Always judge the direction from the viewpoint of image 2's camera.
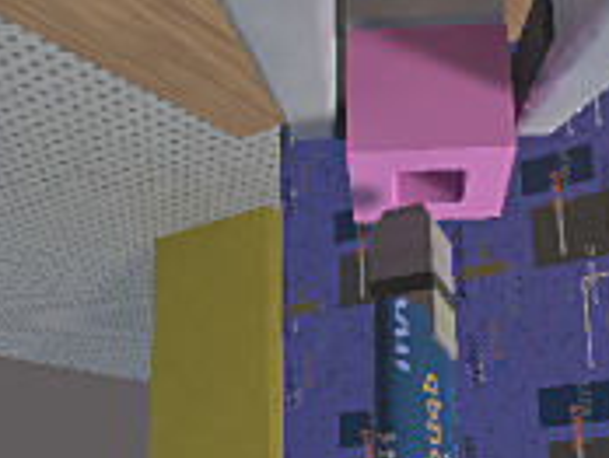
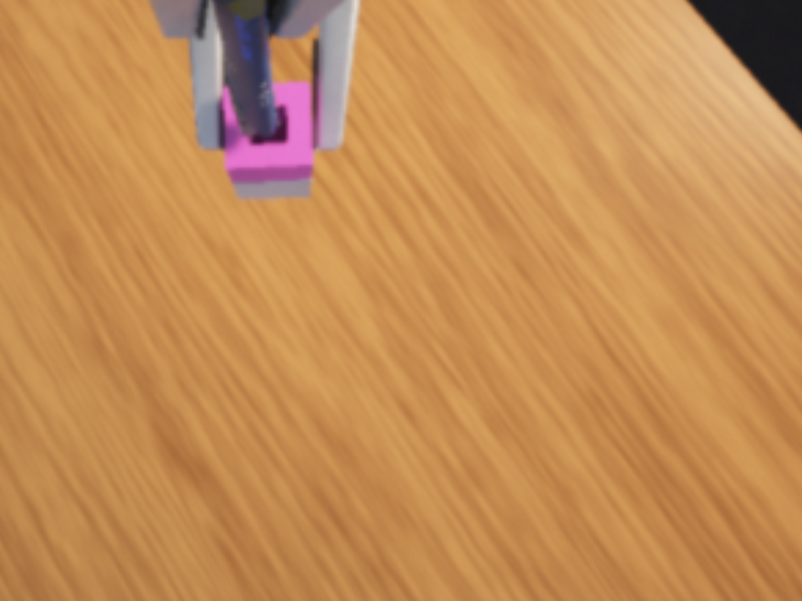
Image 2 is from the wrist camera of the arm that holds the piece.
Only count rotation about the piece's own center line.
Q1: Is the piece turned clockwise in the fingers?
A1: no

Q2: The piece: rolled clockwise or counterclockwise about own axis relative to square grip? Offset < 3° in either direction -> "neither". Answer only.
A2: counterclockwise
